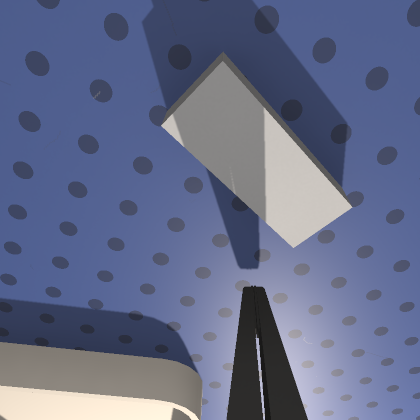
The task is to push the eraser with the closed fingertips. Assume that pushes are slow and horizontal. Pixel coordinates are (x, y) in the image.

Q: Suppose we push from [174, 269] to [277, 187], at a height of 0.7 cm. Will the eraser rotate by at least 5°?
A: Yes.
